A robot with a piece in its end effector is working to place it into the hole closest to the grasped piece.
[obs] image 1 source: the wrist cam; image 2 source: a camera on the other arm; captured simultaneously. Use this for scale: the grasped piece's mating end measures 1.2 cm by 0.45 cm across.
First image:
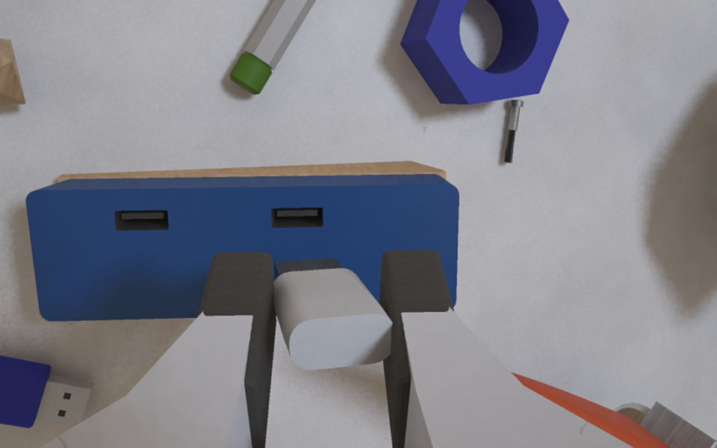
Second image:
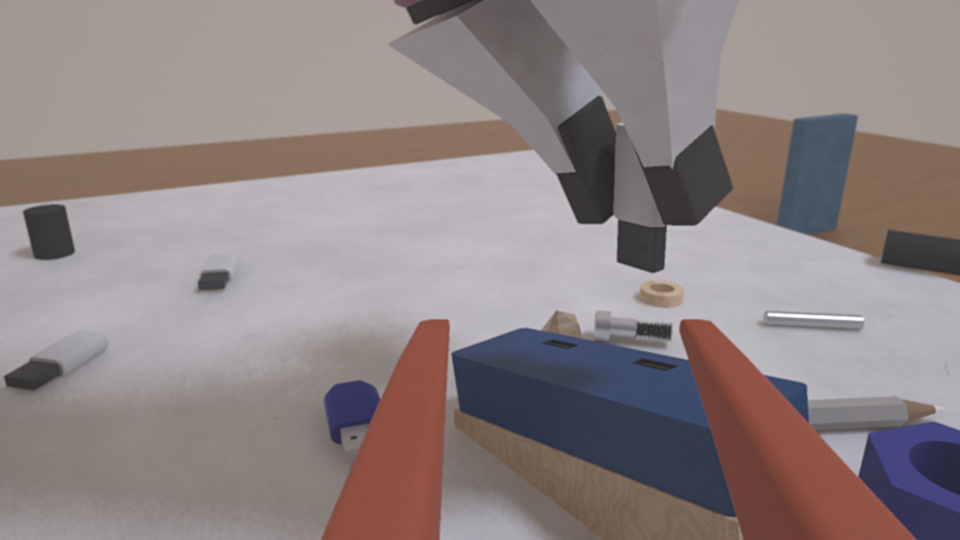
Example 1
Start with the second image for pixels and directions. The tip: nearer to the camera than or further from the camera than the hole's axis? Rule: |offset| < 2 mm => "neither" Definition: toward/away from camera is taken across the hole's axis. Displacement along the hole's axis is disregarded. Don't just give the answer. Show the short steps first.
Tip at (639, 266), hole at (654, 364)
Gap along the axis ≈ 28.0 mm
Pushed straight in, it lands at (650, 371)
Its miss has a component of 7.1 px nearer to the camera
Scale that way ≈ 1.32 px/mm
Offset = 7.1 / 1.32 = 5.4 mm
=> nearer
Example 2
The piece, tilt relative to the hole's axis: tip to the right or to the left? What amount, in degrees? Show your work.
Tip at (639, 266)
20 mm back along its center line: (643, 187)
If it were straight, that would be at (632, 186)
The difference has a component of 11.2 px to the right
At about 4.23 px/mm, that's 11.2 / 4.23 = 2.6 mm
Its tail end leans asin(2.6 / 20) = 7° that way, so its tip points to the left
=> left, 7°
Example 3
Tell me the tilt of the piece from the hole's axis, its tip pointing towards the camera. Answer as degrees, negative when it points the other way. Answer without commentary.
-7
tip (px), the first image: (305, 270)
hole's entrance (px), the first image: (297, 217)
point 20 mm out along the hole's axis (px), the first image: (292, 237)
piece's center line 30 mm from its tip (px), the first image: (336, 328)
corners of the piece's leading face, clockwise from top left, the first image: (273, 261), (335, 257), (335, 279), (274, 283)
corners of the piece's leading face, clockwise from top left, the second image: (615, 262), (627, 258), (665, 270), (653, 274)
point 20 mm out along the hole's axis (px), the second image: (647, 291)
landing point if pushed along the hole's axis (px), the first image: (309, 237)
